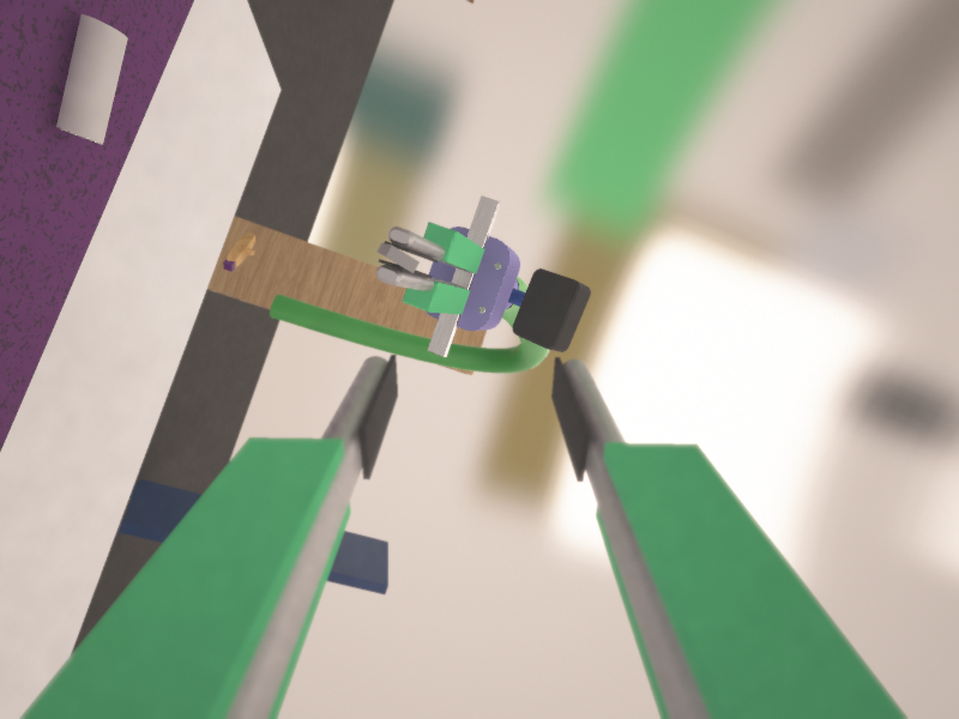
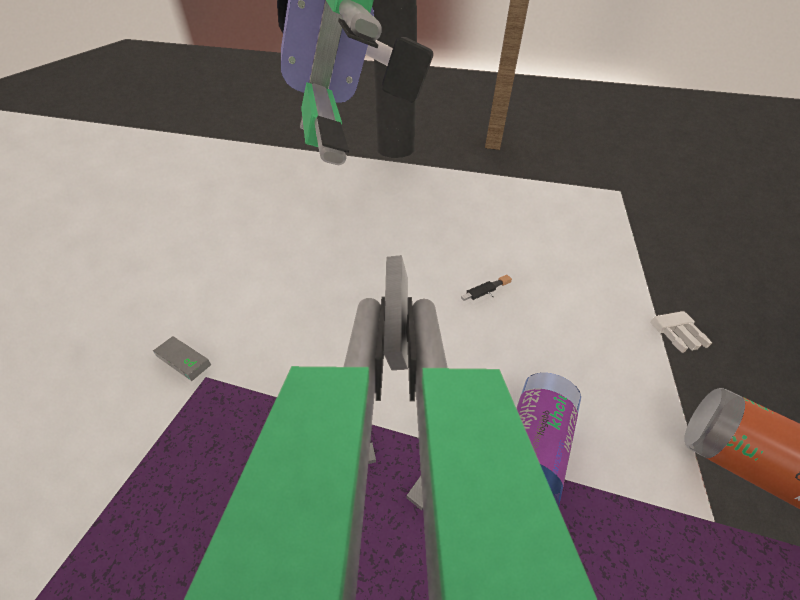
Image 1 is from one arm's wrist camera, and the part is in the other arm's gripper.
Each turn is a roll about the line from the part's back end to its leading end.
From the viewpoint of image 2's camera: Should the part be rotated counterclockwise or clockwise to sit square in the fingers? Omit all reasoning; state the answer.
clockwise
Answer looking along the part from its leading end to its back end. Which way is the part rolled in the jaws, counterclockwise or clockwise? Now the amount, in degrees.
clockwise, 11.0°
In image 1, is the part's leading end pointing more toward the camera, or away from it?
toward
